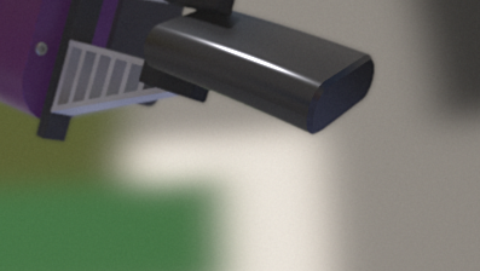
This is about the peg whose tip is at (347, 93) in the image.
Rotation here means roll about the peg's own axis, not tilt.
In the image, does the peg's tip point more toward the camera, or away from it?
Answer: toward
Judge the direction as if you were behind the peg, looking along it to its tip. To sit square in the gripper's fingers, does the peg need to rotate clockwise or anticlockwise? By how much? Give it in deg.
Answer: anticlockwise, 32°
